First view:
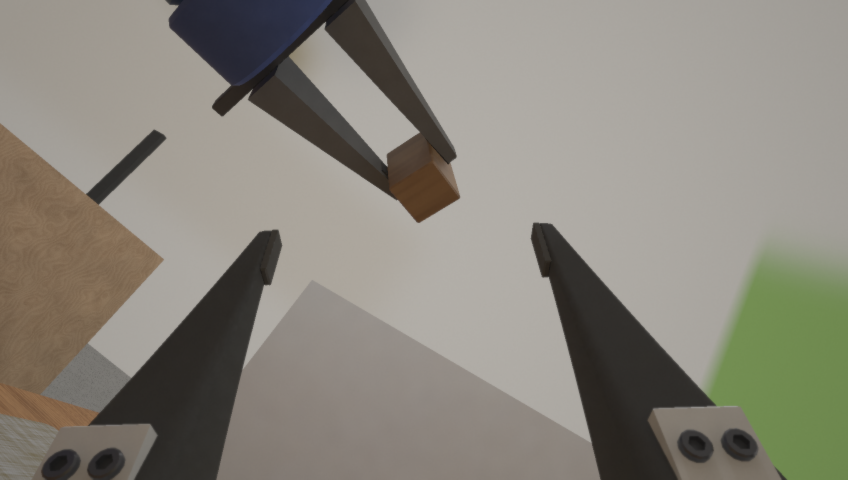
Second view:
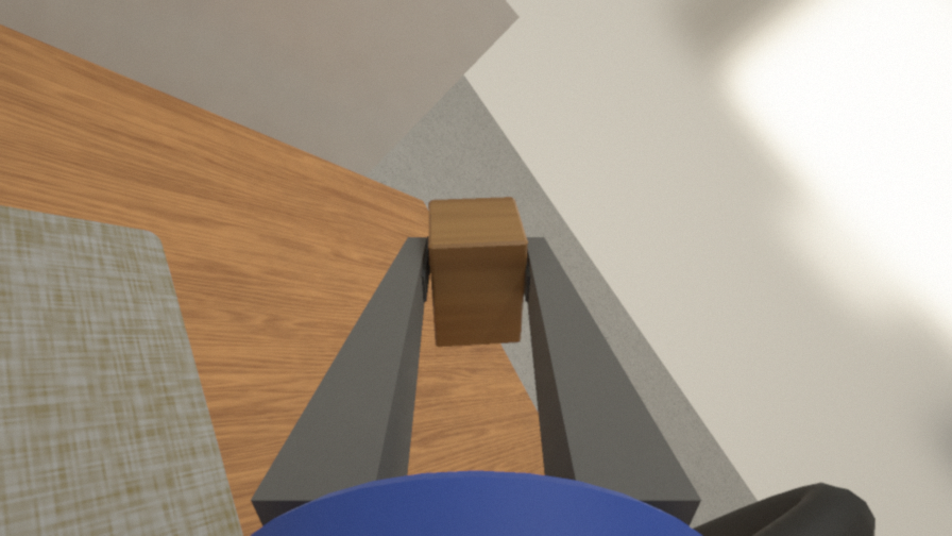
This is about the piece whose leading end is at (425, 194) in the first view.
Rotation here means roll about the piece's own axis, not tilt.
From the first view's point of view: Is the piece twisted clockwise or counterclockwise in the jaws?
Clockwise
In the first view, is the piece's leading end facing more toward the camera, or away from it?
Toward
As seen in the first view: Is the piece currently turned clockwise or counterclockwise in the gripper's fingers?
Clockwise
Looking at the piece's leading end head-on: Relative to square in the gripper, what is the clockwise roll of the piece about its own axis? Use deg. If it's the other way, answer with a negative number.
5
